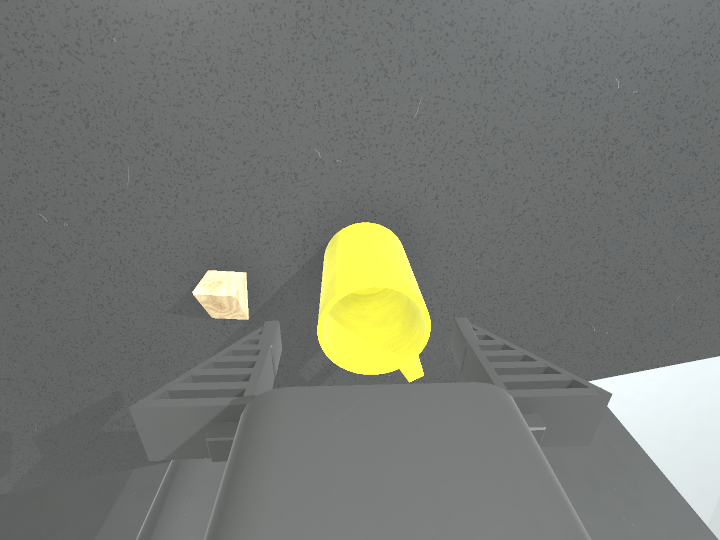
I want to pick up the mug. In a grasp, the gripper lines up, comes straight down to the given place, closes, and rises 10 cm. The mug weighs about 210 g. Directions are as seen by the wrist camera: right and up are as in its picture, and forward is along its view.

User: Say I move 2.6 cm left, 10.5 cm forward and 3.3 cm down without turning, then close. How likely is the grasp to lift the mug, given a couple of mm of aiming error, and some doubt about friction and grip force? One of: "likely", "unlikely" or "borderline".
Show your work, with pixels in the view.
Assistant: Open fingertips: (276, 355) and (376, 352)
Their height above the table: 7.9 cm
Way in: a finger hits the mug at (387, 372).
Answer: unlikely

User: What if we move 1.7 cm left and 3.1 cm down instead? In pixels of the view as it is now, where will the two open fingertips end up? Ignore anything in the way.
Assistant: (239, 411) and (410, 406)

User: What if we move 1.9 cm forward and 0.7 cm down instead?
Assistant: (290, 342) and (440, 339)

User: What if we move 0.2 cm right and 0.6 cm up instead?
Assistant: (286, 321) and (455, 318)

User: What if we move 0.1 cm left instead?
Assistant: (278, 334) and (449, 331)
